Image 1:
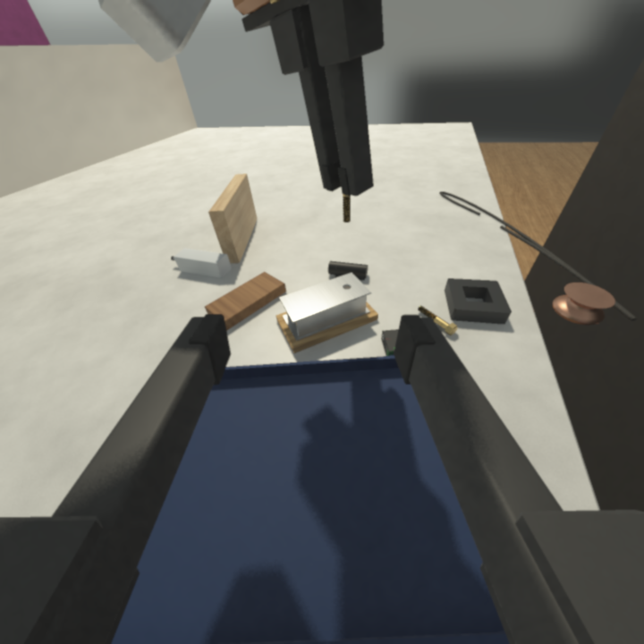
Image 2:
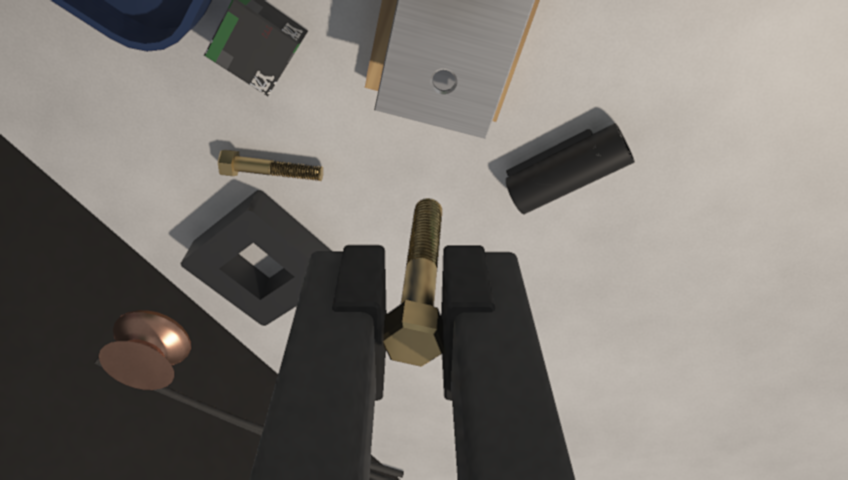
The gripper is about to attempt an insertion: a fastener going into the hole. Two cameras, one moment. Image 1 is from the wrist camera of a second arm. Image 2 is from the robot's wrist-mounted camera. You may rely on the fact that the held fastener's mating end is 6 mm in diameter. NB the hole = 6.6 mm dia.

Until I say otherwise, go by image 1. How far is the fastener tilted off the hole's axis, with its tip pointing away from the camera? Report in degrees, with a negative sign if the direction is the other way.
0

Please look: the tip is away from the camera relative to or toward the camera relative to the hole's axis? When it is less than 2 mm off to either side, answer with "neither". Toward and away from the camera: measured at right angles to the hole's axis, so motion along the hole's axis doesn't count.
neither
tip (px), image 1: [346, 221]
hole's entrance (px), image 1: [346, 286]
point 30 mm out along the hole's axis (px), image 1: [346, 258]
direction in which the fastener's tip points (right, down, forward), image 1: [0.07, 0.73, 0.68]
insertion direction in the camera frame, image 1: [0.07, 0.73, 0.68]
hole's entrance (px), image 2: [443, 81]
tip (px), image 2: [428, 209]
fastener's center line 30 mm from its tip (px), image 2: [416, 312]
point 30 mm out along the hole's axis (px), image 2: [437, 132]
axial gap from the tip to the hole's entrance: 62.3 mm
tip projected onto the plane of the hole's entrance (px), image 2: [443, 81]
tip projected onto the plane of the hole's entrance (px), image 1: [346, 286]
